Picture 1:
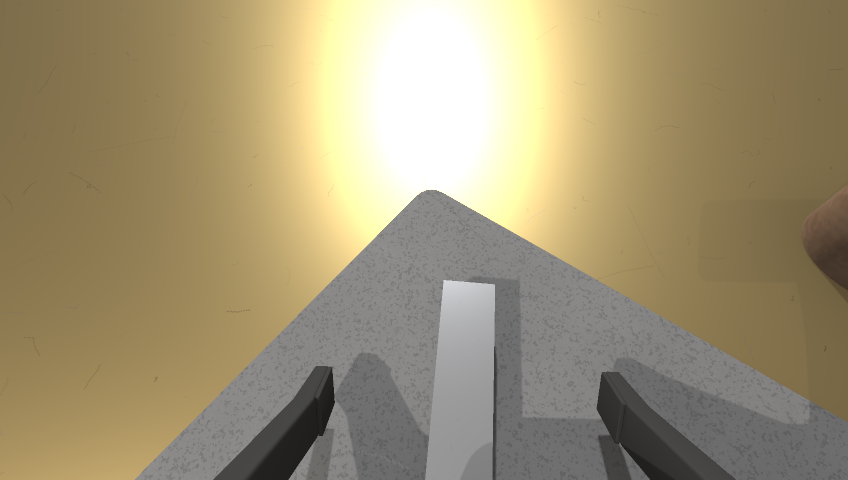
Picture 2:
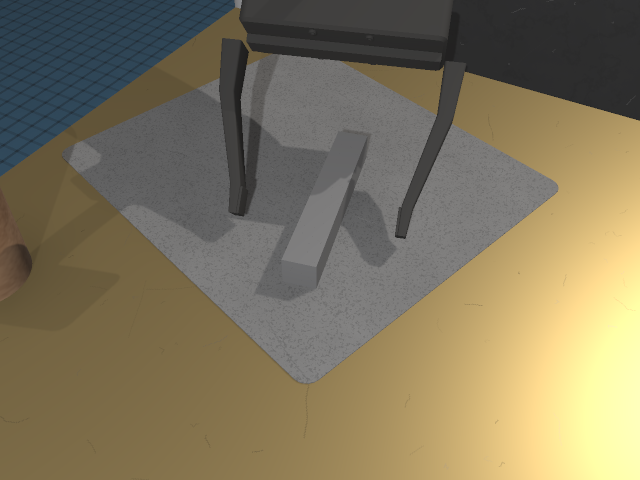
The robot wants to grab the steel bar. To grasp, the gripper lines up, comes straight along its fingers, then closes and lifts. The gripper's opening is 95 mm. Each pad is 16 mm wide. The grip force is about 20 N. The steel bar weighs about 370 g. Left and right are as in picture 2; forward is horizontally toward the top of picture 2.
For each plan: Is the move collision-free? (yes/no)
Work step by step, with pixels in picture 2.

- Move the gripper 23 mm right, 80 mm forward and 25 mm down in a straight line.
Path of the gripper's tip: (316, 225) to (349, 172)
Height above the table: 12 mm to -13 mm
After 21 mm, a finger hits the table at (247, 201).
Answer: no
